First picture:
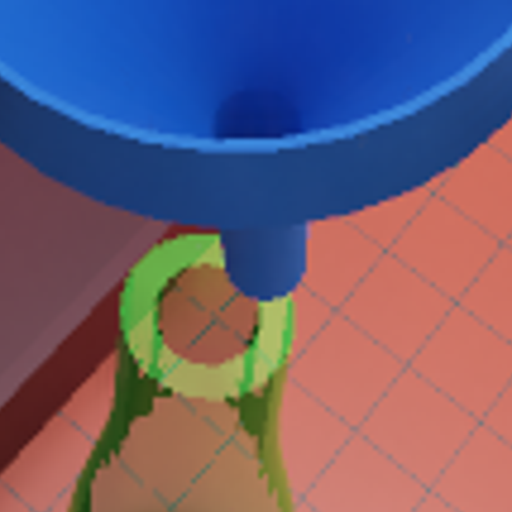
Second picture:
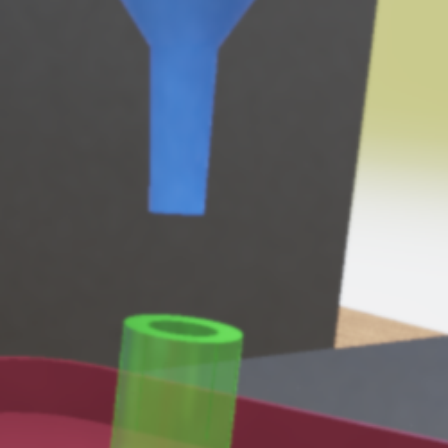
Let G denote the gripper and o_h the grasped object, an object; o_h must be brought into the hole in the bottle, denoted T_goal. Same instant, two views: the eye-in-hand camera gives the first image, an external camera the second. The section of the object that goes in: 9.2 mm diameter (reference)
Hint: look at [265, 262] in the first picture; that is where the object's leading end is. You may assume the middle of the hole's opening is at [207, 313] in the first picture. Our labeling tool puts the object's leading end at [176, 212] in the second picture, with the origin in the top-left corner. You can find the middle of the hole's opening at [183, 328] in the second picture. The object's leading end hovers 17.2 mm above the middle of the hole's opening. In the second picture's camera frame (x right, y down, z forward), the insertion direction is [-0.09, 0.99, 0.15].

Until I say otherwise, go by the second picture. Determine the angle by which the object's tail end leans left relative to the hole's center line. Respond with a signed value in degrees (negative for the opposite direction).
4

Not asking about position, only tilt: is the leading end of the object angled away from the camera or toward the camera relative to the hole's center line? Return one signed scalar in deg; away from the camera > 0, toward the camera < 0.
-5

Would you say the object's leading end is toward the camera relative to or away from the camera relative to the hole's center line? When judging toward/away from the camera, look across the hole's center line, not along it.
toward

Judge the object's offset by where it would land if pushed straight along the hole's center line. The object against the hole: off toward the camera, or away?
toward the camera
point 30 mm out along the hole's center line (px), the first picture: [228, 141]
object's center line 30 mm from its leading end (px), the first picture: [254, 82]
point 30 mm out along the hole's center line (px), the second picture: [206, 120]
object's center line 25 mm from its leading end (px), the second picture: [184, 32]
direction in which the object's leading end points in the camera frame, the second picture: [-0.04, 1.00, 0.04]
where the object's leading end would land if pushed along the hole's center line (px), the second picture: [163, 333]
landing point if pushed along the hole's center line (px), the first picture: [251, 356]
